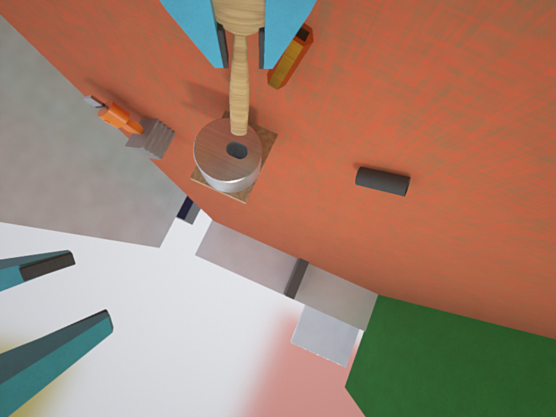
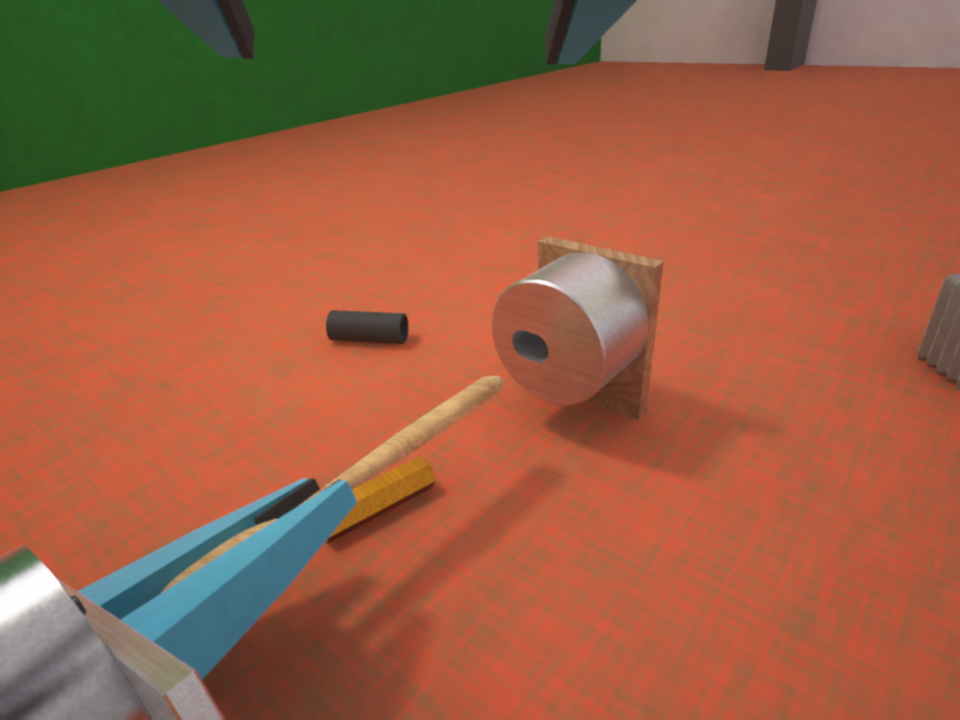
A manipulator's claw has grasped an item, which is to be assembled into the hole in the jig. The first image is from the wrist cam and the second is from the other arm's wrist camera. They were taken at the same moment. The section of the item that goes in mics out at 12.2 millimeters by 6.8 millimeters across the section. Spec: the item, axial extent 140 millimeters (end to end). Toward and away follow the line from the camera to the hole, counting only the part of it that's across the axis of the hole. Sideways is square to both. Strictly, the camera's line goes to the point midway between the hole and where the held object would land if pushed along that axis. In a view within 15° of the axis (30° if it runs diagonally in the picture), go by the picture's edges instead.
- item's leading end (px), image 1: [238, 133]
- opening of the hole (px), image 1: [237, 150]
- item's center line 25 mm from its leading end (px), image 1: [239, 117]
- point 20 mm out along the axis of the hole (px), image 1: [235, 140]
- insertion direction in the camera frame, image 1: [-0.09, 0.18, 0.98]
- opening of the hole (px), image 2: [530, 346]
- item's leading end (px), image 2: [497, 380]
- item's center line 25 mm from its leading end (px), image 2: [454, 409]
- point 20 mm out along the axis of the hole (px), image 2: [501, 366]
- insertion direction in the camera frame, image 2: [0.64, -0.42, 0.65]
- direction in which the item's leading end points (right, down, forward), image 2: [0.67, -0.42, 0.61]
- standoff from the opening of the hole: 23 mm
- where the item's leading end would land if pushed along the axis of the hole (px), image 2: [529, 357]
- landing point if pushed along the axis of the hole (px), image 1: [240, 144]
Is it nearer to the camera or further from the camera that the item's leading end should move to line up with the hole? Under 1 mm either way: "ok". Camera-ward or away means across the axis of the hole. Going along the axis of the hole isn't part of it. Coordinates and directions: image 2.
nearer
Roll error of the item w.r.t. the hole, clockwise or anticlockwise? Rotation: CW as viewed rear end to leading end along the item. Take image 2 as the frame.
anticlockwise
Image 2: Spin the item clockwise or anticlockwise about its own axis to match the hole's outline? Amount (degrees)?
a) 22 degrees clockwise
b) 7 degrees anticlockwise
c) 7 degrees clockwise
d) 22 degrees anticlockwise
a
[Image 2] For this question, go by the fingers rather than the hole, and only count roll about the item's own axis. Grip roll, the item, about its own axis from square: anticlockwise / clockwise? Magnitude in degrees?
clockwise, 3 degrees
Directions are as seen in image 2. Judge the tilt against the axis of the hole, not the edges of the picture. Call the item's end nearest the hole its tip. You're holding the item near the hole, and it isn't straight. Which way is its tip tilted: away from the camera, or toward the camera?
toward
